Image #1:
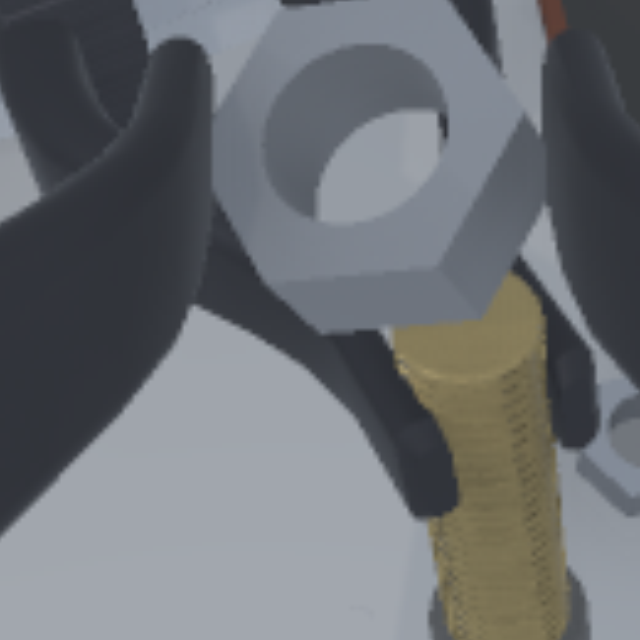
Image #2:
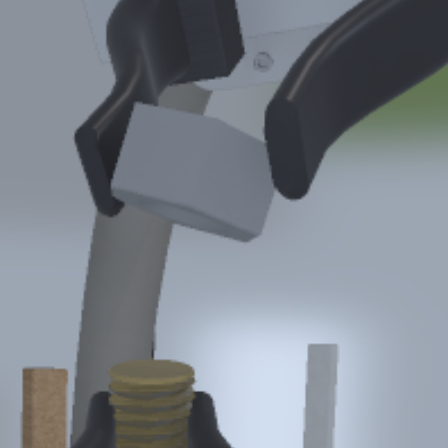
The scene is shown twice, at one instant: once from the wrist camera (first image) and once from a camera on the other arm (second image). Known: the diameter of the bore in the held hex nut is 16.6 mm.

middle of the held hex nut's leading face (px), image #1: (403, 193)
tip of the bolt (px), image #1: (465, 318)
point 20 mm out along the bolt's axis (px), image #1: (447, 191)
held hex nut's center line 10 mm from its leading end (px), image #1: (367, 149)
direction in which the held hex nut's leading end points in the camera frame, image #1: [0.31, 0.40, 0.86]
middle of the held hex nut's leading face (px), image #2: (182, 216)
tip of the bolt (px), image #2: (151, 368)
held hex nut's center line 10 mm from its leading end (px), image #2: (201, 158)
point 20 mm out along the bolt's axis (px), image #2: (151, 253)
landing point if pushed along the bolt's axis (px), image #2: (181, 364)
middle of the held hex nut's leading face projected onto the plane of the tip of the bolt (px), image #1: (431, 360)

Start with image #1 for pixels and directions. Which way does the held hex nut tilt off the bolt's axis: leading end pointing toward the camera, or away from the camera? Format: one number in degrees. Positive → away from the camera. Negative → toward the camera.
+15.6

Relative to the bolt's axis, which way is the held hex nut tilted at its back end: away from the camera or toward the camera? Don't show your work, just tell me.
toward

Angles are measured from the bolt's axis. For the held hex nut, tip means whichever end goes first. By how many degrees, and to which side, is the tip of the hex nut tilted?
13.3° to the right

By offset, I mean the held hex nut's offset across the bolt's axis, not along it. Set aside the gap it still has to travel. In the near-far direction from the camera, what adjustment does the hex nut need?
Move it farther from the camera.

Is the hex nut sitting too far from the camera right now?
No
